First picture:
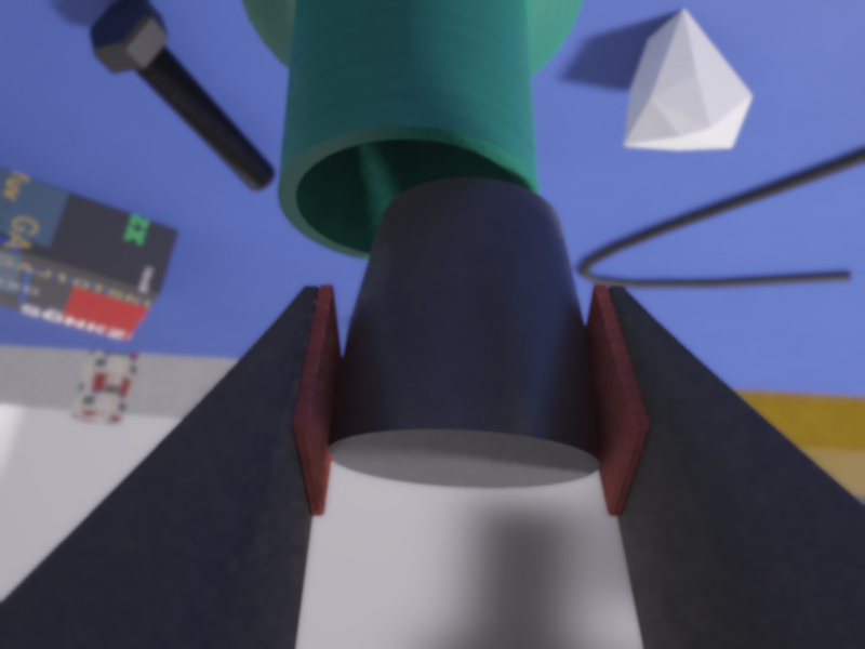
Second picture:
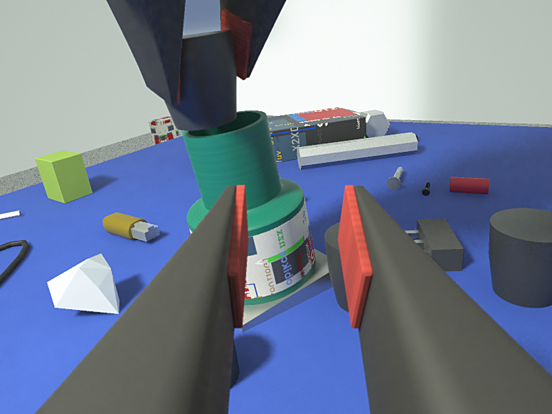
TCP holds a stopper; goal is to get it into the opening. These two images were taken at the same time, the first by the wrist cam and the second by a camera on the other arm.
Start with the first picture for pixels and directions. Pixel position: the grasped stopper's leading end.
(470, 230)
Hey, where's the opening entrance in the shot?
(409, 207)
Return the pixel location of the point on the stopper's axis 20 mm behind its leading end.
(465, 356)
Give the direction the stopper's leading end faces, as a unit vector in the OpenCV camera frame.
[0.06, -0.92, 0.40]
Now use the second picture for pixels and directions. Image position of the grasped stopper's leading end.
(206, 121)
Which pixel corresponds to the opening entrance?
(224, 123)
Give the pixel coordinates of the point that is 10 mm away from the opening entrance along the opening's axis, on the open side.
(218, 101)
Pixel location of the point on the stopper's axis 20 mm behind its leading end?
(196, 74)
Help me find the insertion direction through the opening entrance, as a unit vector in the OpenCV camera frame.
[0.19, 0.88, 0.44]
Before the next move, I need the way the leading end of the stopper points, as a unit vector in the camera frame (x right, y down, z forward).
[0.13, 0.89, 0.43]
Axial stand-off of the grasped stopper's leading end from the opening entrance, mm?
4 mm
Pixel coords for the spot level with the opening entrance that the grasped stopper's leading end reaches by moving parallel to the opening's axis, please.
(208, 130)
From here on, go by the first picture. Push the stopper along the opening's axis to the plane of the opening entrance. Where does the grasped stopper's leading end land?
(469, 208)
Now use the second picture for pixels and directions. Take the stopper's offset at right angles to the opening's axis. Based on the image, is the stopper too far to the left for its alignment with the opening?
Yes
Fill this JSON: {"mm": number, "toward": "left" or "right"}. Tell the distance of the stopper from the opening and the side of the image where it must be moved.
{"mm": 8, "toward": "right"}
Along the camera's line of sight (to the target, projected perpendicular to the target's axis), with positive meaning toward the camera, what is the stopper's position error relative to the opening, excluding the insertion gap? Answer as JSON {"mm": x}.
{"mm": 5}
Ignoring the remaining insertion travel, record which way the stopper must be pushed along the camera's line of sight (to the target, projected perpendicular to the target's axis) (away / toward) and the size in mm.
Away, 5 mm
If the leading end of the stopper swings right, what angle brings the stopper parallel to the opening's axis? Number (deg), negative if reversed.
4
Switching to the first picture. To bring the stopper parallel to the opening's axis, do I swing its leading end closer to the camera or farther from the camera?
Closer
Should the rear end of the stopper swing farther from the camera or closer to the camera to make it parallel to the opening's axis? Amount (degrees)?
2° farther
